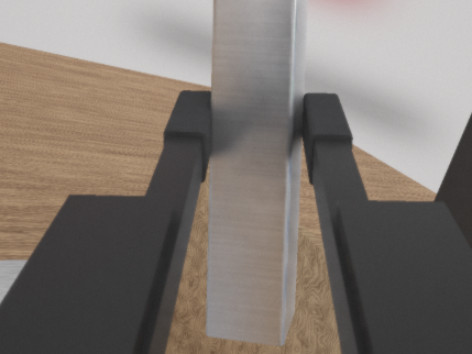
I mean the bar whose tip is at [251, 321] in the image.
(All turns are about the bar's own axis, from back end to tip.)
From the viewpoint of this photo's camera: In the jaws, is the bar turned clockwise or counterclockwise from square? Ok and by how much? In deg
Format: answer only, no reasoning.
clockwise, 11.5 degrees

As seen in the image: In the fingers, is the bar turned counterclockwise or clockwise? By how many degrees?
clockwise, 11.5 degrees

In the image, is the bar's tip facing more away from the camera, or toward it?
away

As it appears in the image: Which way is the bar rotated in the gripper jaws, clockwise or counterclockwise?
clockwise

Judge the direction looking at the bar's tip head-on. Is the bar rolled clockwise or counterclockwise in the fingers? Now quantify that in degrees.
counterclockwise, 11.5 degrees
